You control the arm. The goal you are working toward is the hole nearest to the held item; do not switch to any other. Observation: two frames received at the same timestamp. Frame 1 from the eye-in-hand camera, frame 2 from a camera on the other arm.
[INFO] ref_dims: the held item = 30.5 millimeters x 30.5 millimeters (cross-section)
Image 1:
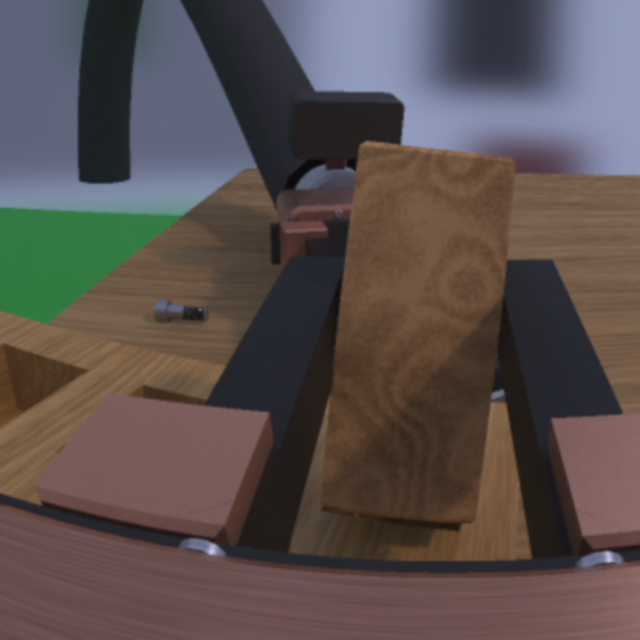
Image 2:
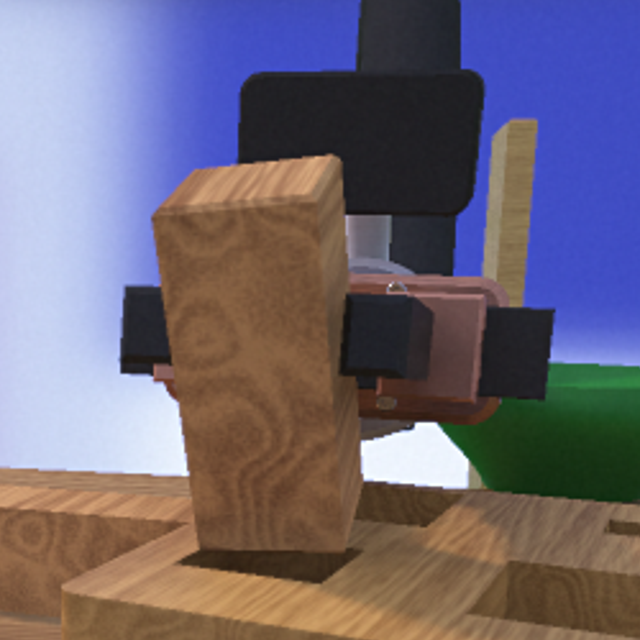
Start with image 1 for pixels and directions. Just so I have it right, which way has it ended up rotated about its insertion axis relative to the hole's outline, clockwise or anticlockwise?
Anticlockwise
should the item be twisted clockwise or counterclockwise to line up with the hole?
clockwise
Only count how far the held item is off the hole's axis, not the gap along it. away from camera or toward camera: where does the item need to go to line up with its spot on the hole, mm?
away from camera, 11.6 mm
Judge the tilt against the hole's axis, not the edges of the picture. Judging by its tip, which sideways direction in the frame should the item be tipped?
Right
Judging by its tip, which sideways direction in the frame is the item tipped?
Left
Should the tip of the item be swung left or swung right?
It should be swung right.
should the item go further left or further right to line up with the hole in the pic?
further right
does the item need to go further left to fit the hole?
no
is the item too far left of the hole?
yes
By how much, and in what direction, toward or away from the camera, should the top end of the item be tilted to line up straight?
17° toward the camera
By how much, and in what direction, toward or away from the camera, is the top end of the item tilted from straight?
17° away from the camera
